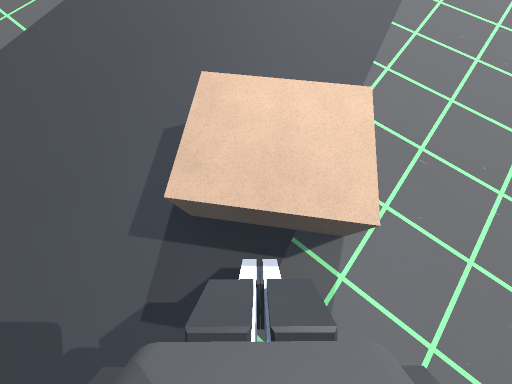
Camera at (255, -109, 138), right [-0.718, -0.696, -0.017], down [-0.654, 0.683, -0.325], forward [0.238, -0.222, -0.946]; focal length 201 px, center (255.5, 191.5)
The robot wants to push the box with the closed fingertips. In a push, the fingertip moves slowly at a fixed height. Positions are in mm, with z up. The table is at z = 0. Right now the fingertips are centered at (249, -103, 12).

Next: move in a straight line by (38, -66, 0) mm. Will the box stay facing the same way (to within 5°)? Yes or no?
No

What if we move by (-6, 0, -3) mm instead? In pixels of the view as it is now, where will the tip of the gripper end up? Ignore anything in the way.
(267, 284)
